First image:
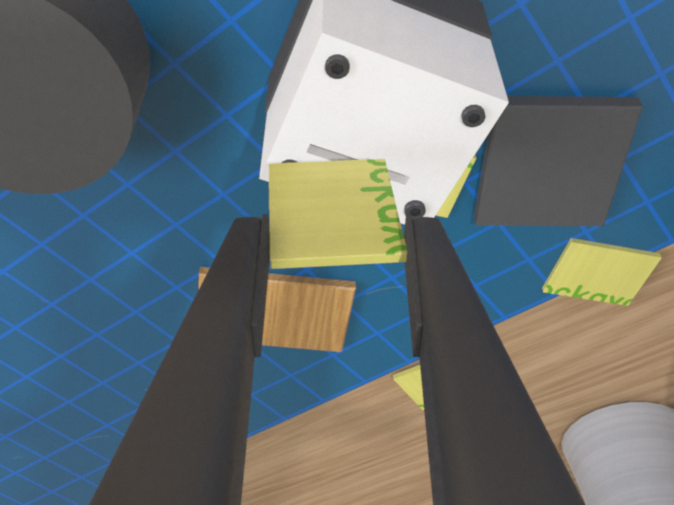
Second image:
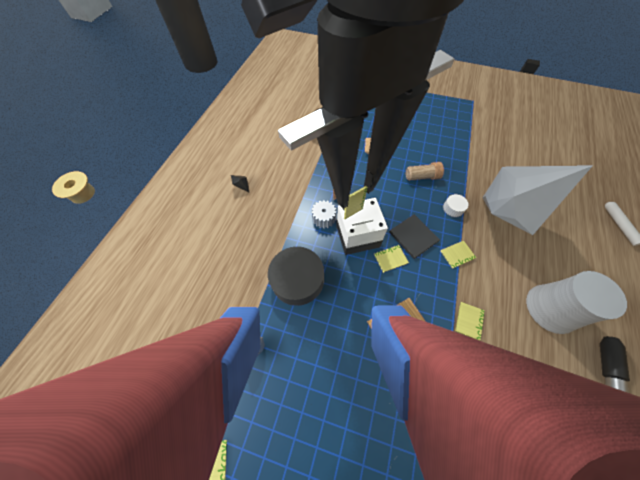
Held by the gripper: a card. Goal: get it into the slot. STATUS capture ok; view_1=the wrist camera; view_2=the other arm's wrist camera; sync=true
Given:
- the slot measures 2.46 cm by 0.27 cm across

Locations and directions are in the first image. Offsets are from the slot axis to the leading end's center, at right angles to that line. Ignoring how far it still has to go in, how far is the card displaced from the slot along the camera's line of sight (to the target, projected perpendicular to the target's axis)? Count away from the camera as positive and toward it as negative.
-9.1 mm
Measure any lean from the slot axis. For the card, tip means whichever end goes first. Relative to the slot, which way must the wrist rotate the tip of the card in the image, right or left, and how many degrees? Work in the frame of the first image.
Right, 4.5 degrees
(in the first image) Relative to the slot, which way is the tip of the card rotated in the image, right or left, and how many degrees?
Left, 4.5 degrees
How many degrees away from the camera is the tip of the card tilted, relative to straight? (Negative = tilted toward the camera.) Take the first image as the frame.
5.3°
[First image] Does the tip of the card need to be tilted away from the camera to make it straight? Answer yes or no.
no
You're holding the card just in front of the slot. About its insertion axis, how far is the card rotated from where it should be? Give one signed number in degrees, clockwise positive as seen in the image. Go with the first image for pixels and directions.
-22.2°
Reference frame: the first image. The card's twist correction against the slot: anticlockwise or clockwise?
The twist correction is clockwise.
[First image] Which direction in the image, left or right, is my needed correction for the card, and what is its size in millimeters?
Right, 6.8 mm
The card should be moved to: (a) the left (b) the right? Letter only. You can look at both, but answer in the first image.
b
